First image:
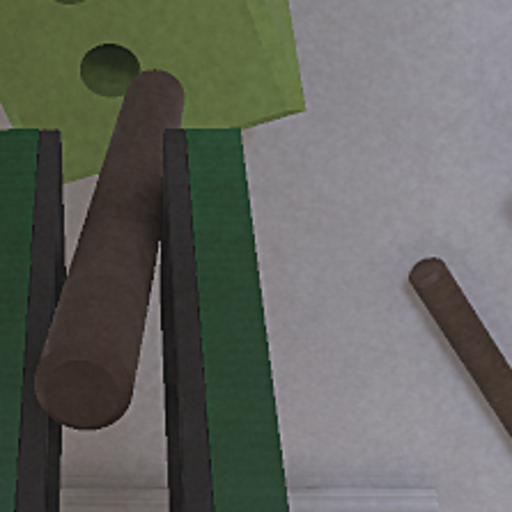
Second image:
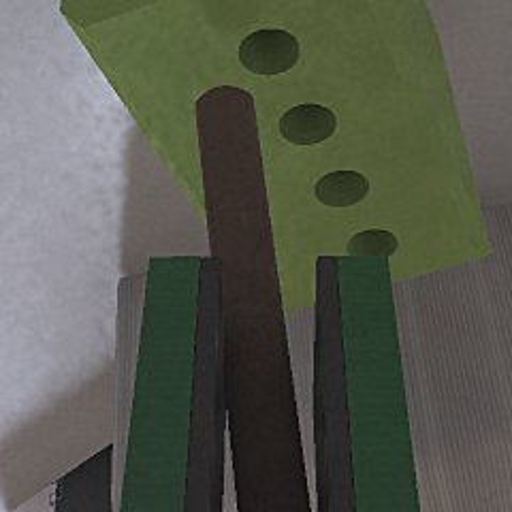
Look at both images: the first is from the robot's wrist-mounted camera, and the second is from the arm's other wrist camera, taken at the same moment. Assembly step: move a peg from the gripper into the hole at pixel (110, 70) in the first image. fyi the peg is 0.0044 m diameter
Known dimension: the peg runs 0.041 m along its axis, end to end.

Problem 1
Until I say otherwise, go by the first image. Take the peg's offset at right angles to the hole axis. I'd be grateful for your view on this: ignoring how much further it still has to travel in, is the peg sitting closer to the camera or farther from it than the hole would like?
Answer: closer

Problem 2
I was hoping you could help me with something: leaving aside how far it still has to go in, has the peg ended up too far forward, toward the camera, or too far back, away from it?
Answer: forward

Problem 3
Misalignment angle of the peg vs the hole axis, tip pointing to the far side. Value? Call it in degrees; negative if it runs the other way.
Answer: 10

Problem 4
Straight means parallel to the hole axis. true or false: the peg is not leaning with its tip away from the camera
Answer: false

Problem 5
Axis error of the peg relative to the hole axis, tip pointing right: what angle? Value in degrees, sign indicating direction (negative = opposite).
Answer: 4

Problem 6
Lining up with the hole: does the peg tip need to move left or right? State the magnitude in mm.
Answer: Left, 3.6 mm

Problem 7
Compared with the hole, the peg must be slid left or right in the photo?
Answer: Left
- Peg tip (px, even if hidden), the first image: (155, 95)
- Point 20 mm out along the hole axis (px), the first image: (92, 219)
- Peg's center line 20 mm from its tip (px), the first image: (128, 204)
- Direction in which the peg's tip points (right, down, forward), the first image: [0.11, -0.28, 0.95]
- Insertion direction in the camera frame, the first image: [0.06, -0.45, 0.89]
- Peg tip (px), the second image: (223, 99)
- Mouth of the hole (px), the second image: (269, 52)
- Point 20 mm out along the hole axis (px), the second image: (288, 257)
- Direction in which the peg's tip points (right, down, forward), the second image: [-0.12, -0.84, 0.54]
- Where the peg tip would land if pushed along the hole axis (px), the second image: (221, 58)
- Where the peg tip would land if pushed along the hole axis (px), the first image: (157, 67)
